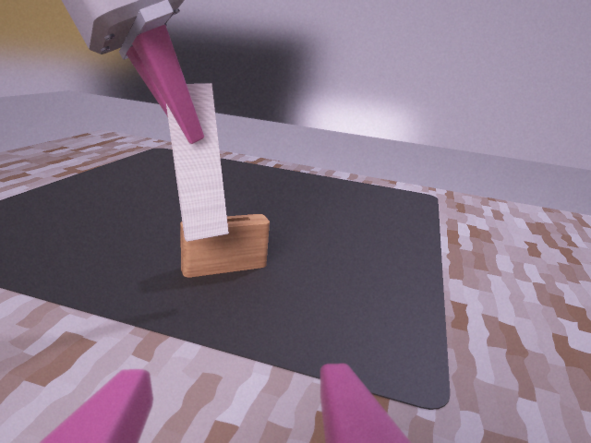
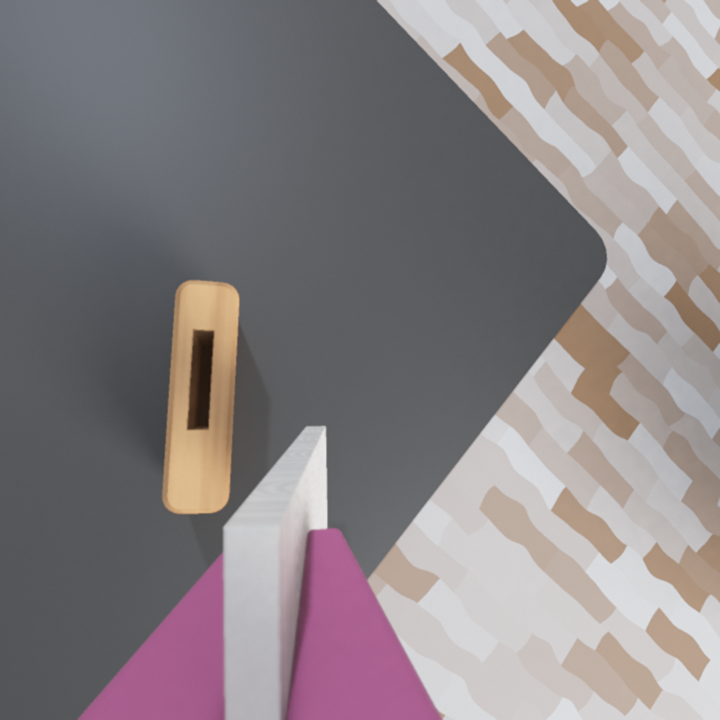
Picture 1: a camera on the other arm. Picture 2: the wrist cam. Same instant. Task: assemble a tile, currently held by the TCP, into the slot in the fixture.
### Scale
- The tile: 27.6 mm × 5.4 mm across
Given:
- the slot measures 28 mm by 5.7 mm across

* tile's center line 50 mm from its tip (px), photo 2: (298, 529)

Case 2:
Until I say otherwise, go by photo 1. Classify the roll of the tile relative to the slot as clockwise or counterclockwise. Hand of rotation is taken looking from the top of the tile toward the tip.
counterclockwise
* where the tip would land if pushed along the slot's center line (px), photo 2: (314, 473)
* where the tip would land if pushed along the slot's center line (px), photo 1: (206, 242)
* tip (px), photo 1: (206, 236)

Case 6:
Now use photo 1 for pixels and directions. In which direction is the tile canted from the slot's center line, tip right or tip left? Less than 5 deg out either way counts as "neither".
right
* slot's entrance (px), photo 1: (231, 219)
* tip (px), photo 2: (316, 475)

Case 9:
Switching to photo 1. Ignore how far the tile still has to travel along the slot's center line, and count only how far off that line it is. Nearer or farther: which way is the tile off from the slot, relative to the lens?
Nearer

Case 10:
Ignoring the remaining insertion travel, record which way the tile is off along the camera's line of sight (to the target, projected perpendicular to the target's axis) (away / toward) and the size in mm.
Toward, 38.6 mm
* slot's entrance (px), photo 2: (200, 379)
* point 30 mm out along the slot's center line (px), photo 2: (193, 371)
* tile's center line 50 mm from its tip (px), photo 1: (197, 159)
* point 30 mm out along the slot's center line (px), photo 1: (232, 181)

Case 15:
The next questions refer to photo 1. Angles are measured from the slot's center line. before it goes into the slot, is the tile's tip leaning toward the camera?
yes

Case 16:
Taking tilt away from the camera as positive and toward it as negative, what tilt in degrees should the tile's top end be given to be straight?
-11.2°
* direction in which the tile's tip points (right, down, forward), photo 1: [0.07, 0.97, 0.23]
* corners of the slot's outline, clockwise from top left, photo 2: (193, 329), (214, 330), (208, 430), (186, 429)
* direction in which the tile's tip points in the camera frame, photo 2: [-0.02, 0.04, 1.00]
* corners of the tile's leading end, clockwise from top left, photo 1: (184, 239), (226, 232), (228, 233), (186, 241)

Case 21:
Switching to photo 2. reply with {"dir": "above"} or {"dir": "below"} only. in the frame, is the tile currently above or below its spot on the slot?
{"dir": "below"}

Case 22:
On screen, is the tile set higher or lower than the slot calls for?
lower

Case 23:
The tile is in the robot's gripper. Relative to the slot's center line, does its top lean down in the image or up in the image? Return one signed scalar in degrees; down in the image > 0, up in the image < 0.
4.3
